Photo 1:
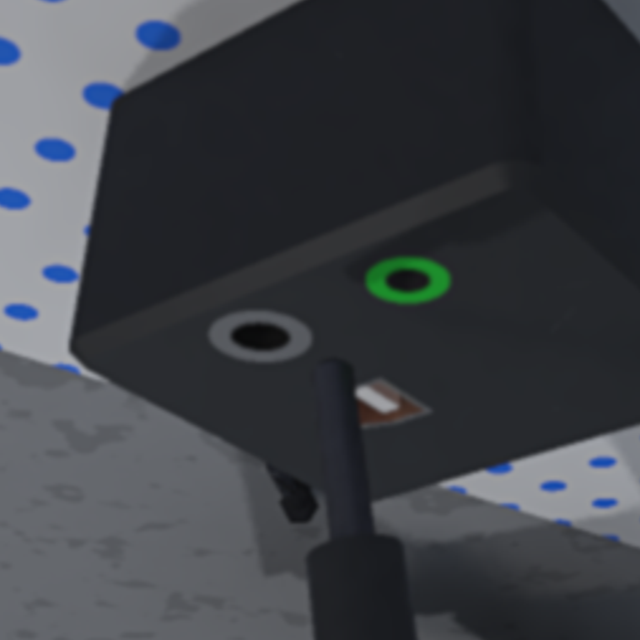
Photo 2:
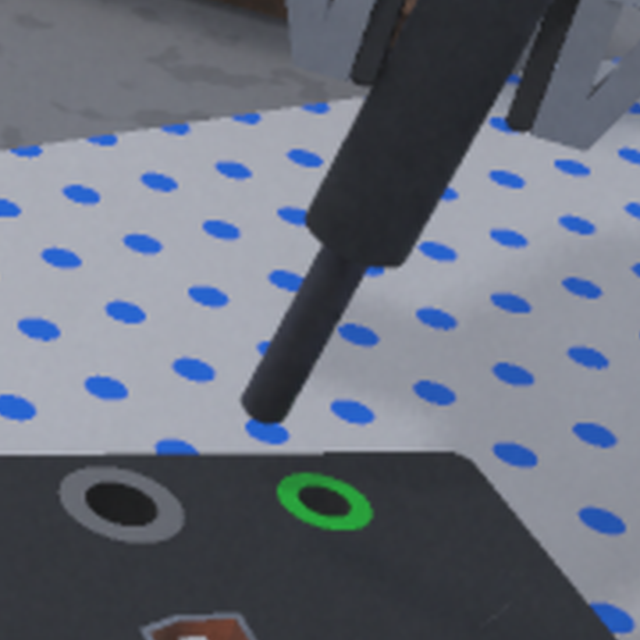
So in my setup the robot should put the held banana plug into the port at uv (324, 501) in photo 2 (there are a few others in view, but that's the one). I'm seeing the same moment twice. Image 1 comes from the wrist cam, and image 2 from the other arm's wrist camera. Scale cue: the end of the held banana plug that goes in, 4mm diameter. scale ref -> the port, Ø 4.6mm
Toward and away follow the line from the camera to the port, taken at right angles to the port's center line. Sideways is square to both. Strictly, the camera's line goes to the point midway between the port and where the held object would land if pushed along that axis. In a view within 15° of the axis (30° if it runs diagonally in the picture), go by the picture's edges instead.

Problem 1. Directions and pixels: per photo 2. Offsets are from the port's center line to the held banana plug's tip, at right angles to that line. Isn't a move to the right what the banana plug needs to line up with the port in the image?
Yes
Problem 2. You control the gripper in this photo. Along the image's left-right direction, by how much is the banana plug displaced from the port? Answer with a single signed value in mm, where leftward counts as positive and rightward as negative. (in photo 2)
+7.2 mm
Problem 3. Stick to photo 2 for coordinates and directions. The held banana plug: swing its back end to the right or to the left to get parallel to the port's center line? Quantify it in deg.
left, 8.4°
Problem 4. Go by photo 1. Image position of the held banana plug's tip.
[331, 365]
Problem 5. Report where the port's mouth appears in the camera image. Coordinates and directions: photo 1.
[407, 280]
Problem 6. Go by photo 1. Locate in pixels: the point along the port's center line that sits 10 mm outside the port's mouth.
[407, 375]
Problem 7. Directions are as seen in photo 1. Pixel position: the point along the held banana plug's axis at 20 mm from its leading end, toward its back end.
[357, 576]
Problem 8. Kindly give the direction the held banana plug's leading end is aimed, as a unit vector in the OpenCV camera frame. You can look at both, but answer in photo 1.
[-0.15, -0.78, 0.61]
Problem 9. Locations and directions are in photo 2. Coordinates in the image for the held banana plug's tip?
[260, 413]
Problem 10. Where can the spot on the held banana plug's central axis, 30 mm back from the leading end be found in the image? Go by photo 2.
[425, 107]
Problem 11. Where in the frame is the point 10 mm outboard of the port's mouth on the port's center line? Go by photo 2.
[359, 404]
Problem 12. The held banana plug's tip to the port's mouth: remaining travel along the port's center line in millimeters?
7.7 mm
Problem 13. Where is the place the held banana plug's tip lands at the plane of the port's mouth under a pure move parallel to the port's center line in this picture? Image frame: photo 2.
[235, 488]
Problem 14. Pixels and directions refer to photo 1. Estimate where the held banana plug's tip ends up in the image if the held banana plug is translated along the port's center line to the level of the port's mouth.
[334, 294]
